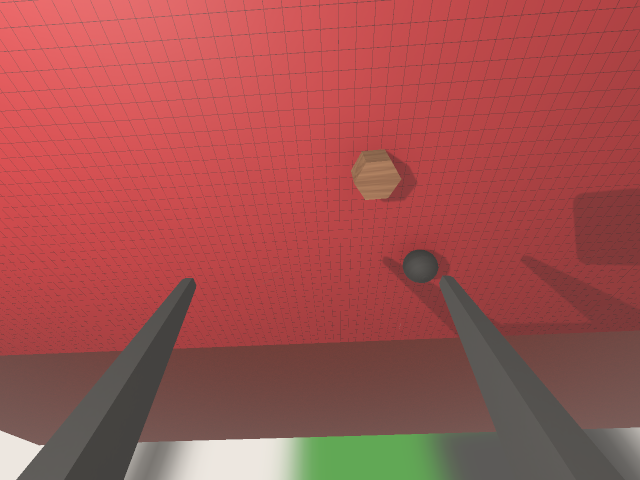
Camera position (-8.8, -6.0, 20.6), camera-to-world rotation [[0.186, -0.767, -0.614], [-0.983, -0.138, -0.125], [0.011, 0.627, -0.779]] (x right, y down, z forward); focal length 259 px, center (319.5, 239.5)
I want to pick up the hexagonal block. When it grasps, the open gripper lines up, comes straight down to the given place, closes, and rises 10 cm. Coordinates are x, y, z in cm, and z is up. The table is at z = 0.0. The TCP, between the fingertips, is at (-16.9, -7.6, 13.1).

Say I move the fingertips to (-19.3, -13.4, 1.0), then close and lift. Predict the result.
The fingers miss it, and close on air.
